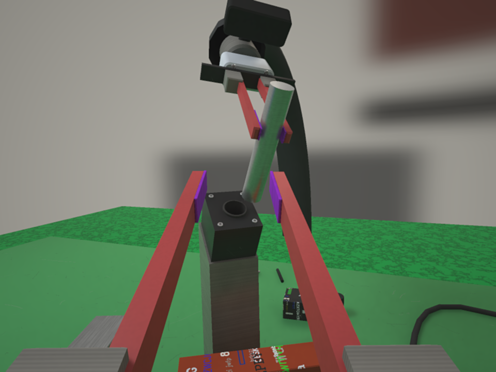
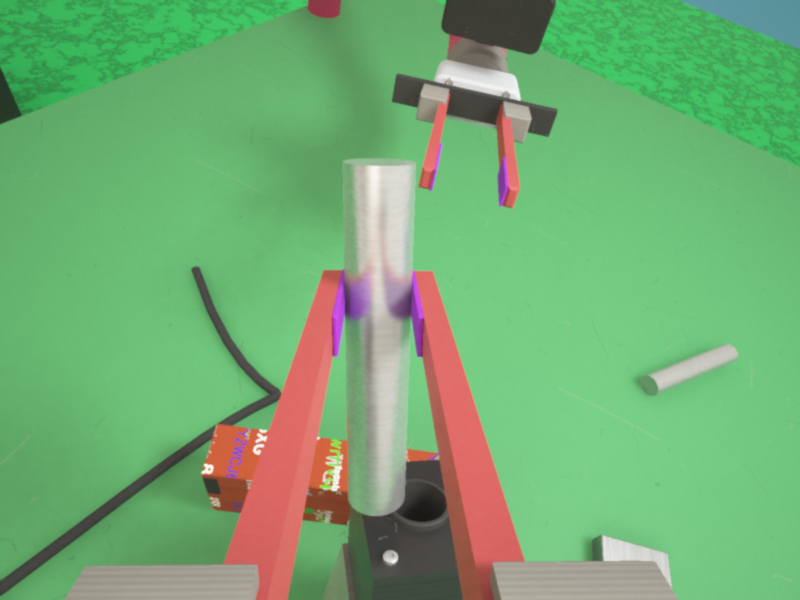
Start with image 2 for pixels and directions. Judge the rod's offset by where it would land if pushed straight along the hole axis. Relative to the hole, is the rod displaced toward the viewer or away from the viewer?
Toward the viewer
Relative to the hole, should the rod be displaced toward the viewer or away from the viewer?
Away from the viewer
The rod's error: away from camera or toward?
Toward the camera.
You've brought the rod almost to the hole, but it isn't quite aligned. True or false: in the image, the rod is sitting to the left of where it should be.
True
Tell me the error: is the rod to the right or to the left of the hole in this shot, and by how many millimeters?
To the left, 13 millimeters
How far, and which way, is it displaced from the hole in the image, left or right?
13 mm left
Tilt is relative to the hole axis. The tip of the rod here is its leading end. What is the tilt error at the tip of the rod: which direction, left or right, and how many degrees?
Right, 4°
